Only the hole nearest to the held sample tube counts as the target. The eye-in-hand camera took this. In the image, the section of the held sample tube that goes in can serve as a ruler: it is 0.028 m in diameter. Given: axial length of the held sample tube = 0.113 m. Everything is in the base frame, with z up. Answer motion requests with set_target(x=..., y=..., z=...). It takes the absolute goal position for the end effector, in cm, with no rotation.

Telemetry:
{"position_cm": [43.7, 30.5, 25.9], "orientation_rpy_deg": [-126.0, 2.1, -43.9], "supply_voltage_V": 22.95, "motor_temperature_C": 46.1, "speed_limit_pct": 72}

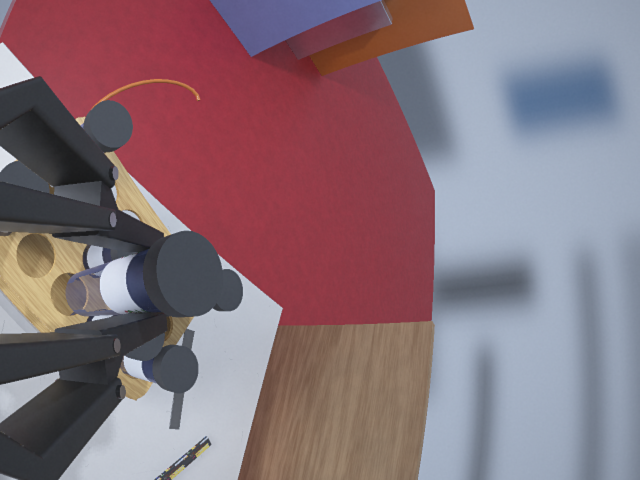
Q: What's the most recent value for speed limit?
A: 72%
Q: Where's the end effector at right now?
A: [43.7, 30.5, 25.9]
